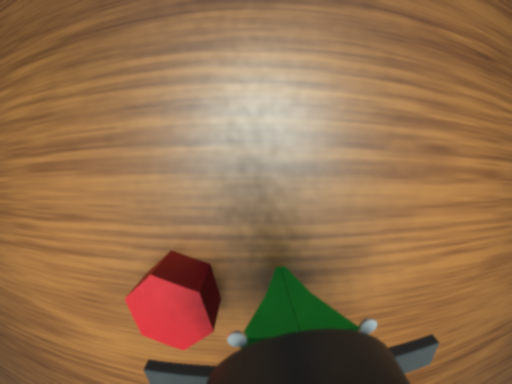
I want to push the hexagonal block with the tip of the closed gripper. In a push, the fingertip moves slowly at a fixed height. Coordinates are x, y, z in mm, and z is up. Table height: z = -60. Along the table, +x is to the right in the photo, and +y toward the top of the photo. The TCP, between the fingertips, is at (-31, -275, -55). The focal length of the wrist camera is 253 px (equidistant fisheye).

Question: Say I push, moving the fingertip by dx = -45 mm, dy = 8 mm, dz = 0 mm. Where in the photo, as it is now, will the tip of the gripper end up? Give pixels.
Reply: (197, 261)

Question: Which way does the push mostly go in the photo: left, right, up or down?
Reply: left

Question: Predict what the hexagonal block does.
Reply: It slides, and turns counterclockwise by about 20° (seen from above).
